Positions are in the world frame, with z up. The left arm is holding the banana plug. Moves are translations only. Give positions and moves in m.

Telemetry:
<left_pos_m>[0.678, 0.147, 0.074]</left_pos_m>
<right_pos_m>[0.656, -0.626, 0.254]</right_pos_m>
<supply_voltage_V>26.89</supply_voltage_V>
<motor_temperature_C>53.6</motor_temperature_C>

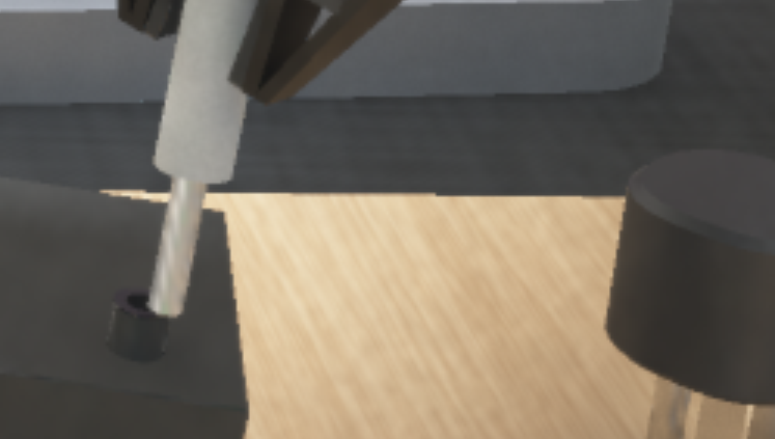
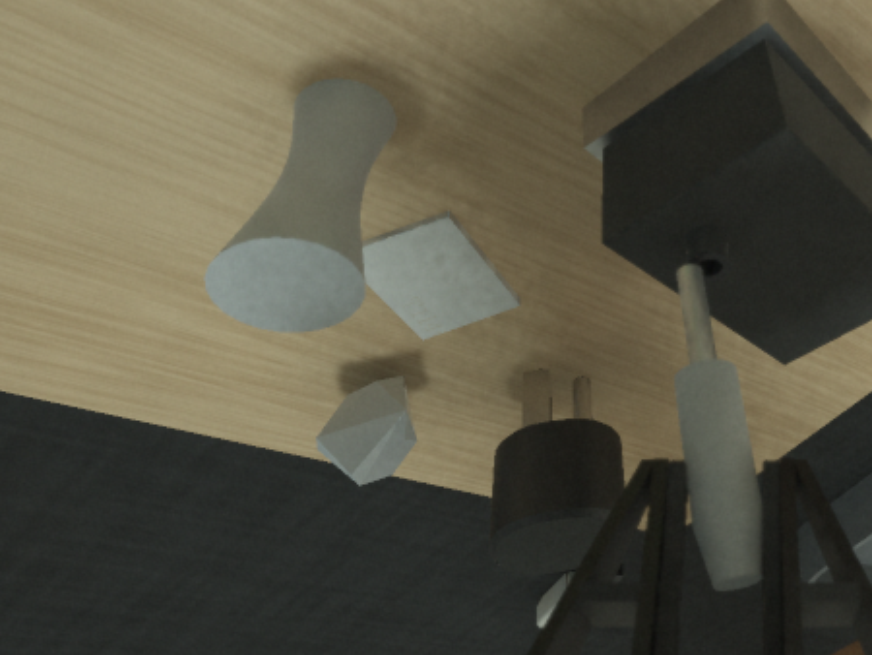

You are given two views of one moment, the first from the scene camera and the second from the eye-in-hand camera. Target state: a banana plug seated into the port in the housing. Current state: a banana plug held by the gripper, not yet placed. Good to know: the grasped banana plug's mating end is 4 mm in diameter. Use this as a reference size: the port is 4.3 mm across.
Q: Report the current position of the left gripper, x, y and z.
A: [0.678, 0.147, 0.074]

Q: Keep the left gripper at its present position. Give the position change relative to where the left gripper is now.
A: [0.000, 0.000, 0.000]
